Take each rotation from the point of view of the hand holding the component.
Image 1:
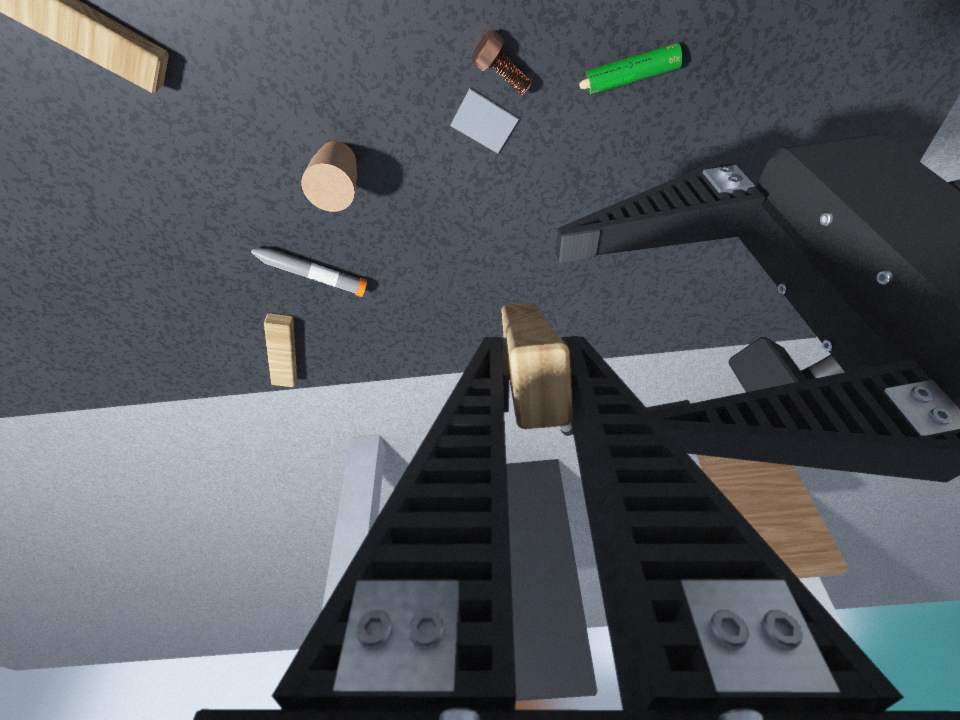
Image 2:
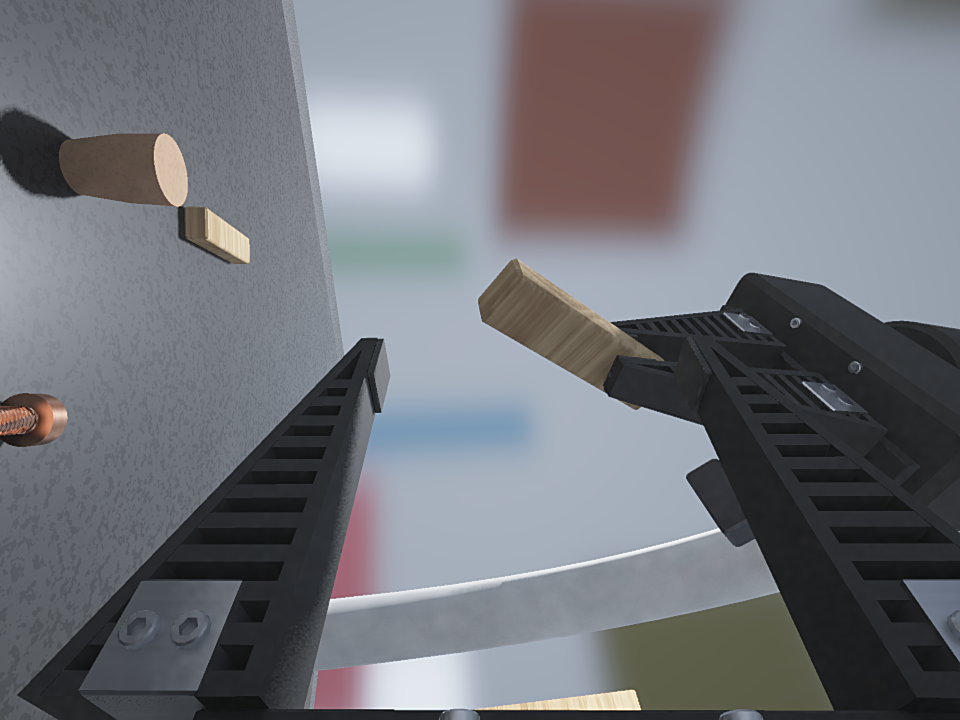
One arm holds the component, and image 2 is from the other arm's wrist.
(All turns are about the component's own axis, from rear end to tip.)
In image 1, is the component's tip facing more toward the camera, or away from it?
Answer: Away
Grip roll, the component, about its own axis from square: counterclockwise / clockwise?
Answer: Counterclockwise
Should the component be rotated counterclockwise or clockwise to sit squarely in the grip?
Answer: Clockwise
